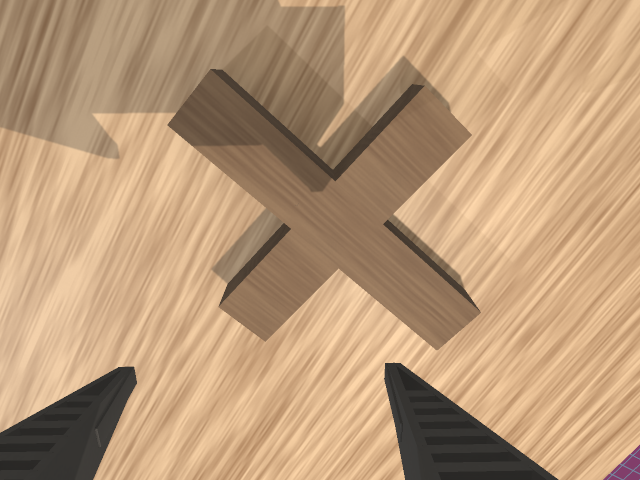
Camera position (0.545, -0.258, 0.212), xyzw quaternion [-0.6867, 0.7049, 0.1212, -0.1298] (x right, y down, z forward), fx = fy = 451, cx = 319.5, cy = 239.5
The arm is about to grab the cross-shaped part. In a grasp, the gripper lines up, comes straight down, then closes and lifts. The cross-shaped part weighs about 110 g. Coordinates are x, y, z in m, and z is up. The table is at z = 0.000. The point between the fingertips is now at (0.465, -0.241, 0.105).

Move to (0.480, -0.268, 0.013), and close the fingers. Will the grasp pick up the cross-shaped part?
Yes
